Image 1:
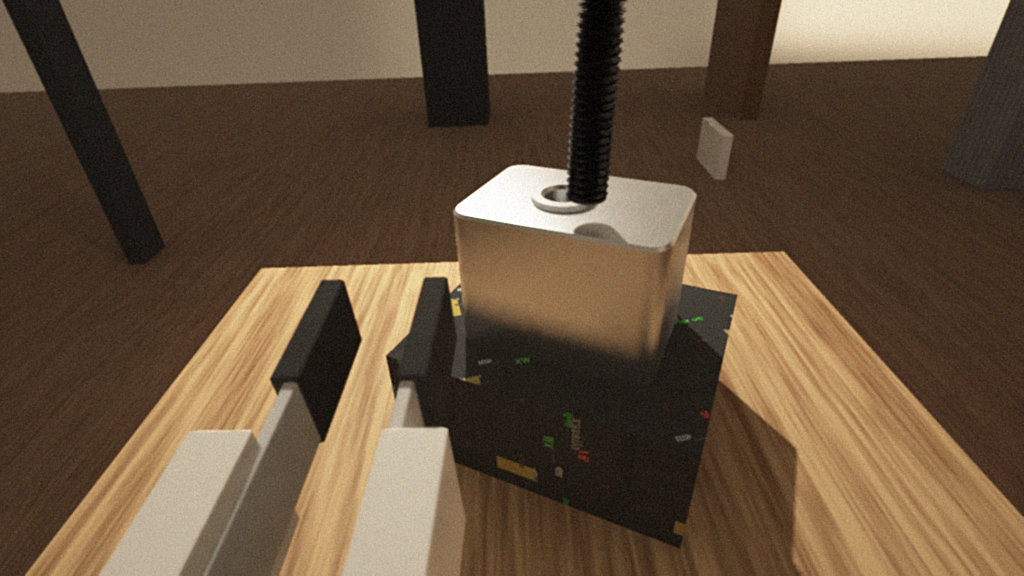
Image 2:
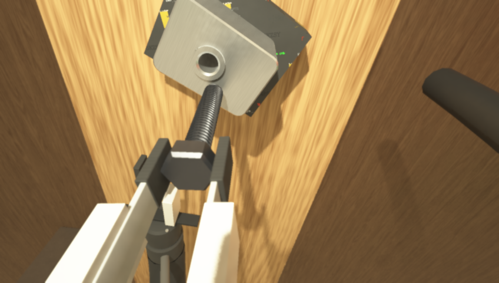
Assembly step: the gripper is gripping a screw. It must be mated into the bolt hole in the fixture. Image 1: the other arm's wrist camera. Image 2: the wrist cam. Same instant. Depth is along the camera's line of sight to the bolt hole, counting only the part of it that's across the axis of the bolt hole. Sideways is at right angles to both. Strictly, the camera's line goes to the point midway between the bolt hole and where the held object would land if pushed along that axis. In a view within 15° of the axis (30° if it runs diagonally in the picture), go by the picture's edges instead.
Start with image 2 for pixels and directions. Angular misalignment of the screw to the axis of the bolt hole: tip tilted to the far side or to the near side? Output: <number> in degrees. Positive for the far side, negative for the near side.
1
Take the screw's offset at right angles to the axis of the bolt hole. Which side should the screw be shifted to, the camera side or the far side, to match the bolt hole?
The camera side, 21 mm.
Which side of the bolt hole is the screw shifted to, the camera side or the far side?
The far side, 21 mm.
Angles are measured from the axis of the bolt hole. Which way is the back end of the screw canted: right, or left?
It's canted right.
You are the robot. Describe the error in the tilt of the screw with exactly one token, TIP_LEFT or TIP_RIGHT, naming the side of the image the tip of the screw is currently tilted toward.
TIP_LEFT
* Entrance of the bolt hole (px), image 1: (563, 193)
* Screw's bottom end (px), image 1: (586, 197)
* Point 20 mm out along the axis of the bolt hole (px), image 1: (564, 155)
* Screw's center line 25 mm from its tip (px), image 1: (590, 145)
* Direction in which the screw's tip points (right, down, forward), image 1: [-0.01, 0.85, 0.53]
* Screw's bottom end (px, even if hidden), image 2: (213, 92)
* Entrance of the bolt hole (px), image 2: (207, 64)
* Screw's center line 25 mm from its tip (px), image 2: (210, 103)
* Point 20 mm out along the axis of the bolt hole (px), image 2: (203, 70)
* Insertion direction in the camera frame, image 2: [0.04, -0.58, 0.81]
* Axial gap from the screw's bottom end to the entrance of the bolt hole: 8 mm
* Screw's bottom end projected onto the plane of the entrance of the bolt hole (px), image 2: (215, 89)
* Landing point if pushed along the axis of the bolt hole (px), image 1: (585, 213)
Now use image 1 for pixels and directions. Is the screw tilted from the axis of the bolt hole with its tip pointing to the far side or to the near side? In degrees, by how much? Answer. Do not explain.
1° to the near side
